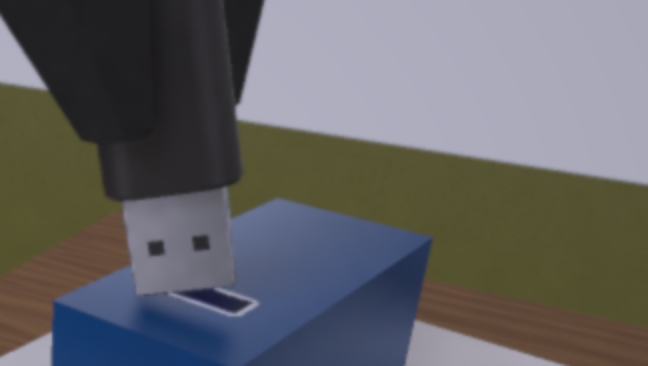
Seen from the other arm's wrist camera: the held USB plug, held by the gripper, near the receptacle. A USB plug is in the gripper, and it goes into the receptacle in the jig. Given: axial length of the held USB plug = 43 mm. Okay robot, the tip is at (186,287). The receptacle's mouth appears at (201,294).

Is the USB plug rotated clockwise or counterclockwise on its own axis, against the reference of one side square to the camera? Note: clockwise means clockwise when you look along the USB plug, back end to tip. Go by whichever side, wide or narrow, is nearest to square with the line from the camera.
Clockwise
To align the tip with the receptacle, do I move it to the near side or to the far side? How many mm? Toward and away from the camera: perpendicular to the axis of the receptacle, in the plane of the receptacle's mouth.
4.0 mm to the far side
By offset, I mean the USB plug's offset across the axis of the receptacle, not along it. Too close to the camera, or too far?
Too close.
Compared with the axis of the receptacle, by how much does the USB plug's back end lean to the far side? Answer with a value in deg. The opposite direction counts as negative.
8
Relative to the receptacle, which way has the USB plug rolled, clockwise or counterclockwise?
Counterclockwise
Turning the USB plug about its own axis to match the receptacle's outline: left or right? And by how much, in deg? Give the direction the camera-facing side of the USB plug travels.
27° left
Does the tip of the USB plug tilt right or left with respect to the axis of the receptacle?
Right
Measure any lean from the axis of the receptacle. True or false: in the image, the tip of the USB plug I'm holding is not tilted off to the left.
True
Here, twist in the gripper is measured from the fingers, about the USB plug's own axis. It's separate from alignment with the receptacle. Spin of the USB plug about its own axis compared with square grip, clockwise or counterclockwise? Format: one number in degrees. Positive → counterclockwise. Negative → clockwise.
27
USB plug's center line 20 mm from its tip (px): (164,121)
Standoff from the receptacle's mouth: 2.4 mm
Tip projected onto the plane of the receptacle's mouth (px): (184,305)
